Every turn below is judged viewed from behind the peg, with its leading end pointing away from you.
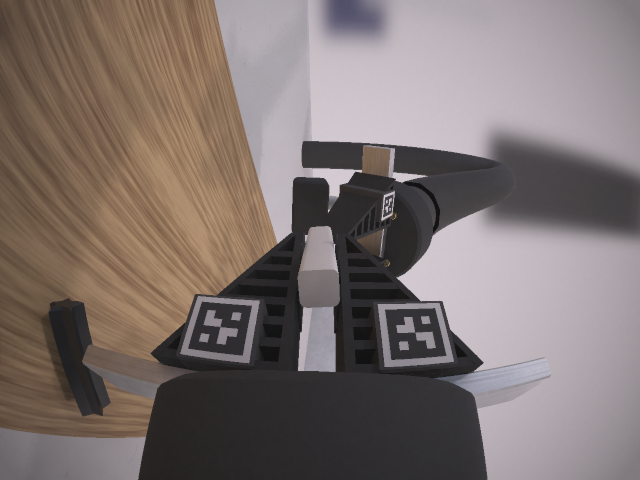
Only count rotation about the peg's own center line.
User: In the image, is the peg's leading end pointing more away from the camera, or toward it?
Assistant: Away

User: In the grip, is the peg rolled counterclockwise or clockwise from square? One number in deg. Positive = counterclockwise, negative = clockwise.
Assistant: 5

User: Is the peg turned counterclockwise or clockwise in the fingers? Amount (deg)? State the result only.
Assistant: Counterclockwise, 5°
